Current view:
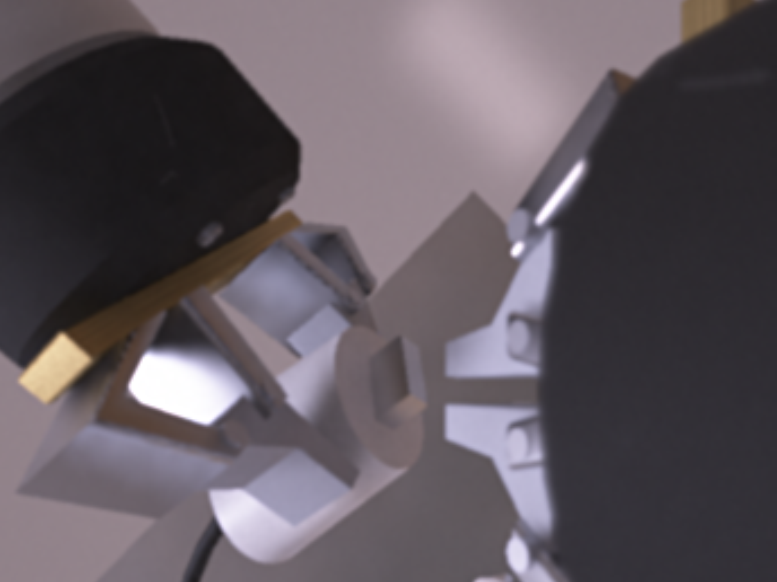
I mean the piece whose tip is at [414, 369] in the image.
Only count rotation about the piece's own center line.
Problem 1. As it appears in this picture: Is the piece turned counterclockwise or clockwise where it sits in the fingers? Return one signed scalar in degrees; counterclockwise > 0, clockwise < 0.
28
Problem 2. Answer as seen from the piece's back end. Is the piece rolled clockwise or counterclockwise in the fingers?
Clockwise
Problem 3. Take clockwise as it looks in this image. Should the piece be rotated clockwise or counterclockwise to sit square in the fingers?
Clockwise
